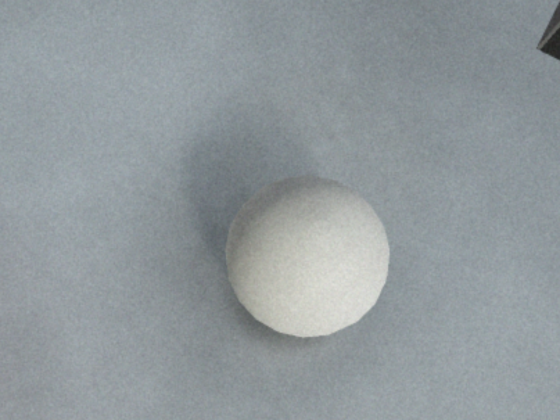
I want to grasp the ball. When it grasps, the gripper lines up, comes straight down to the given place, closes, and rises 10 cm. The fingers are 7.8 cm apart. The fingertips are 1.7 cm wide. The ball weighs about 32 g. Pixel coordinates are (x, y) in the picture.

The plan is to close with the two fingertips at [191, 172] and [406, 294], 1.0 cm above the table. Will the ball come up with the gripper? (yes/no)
yes
